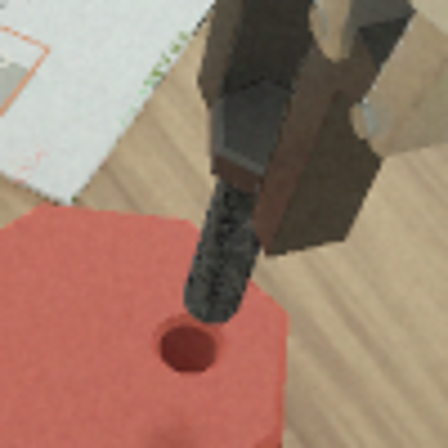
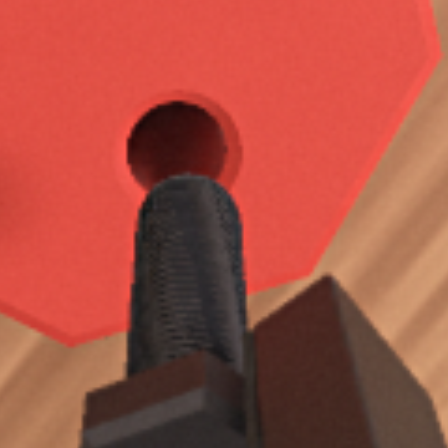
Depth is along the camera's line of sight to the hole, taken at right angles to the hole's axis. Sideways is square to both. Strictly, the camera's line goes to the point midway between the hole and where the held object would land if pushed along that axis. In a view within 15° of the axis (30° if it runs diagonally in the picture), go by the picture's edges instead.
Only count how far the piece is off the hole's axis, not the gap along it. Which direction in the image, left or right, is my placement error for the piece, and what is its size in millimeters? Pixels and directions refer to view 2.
Left, 2 mm
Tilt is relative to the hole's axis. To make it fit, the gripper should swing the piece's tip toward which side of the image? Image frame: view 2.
Left
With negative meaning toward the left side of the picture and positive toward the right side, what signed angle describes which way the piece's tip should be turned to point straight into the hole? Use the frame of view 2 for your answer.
-8°
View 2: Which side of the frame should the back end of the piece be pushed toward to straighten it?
Right
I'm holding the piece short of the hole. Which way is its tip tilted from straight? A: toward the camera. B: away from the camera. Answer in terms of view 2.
A
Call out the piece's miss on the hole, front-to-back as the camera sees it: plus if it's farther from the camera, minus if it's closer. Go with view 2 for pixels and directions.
+2 mm
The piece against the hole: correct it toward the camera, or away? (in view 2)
toward the camera
